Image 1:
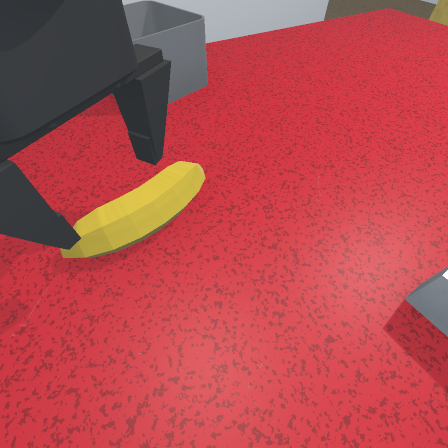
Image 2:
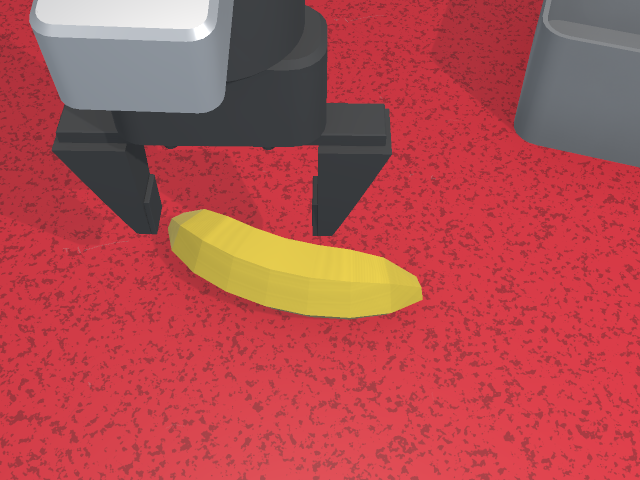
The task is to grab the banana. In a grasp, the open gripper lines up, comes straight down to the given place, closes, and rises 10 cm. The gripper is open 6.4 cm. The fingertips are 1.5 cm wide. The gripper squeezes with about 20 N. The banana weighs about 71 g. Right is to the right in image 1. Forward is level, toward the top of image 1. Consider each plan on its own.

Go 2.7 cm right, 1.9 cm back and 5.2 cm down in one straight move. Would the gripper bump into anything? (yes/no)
yes

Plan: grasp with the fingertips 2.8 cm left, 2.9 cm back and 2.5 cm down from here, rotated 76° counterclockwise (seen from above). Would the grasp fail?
Yes.

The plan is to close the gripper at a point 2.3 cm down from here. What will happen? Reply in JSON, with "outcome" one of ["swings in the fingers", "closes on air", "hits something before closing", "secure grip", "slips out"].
{"outcome": "hits something before closing"}

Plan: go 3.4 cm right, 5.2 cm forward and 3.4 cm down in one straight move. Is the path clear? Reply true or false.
false

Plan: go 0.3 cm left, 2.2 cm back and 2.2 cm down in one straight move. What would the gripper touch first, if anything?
The banana

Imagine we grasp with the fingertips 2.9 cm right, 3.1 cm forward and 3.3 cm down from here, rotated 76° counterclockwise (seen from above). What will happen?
It's held firmly, and lifts cleanly.
